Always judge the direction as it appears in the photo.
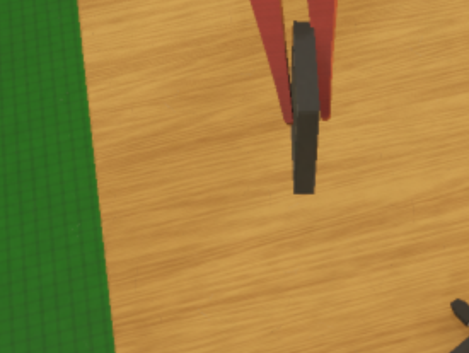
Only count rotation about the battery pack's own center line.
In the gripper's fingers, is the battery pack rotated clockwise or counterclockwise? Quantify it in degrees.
10.1° clockwise
